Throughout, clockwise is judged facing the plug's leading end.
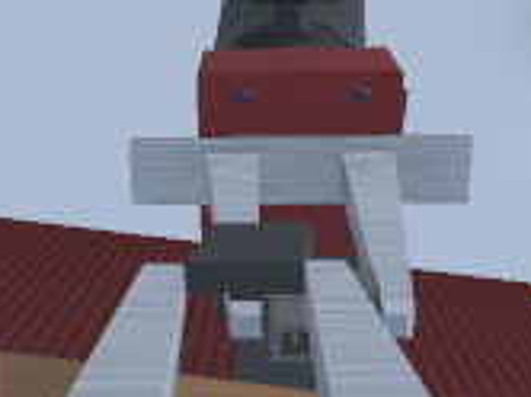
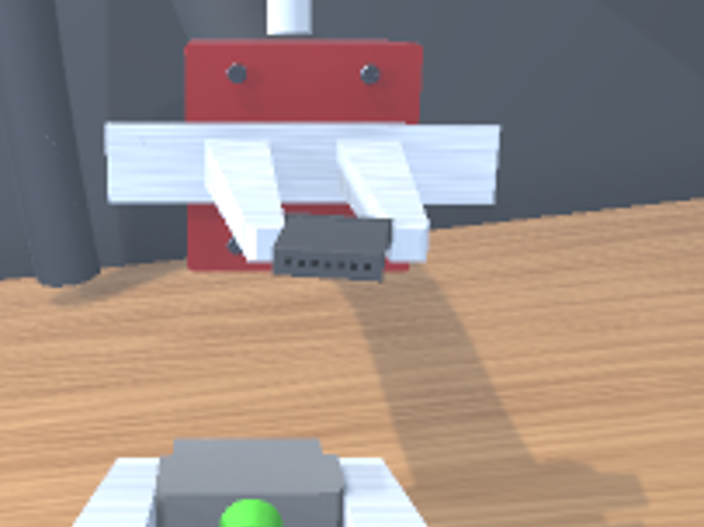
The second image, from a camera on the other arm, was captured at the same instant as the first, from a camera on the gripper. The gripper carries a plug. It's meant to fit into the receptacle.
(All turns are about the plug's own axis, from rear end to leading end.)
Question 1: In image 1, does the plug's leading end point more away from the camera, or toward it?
away
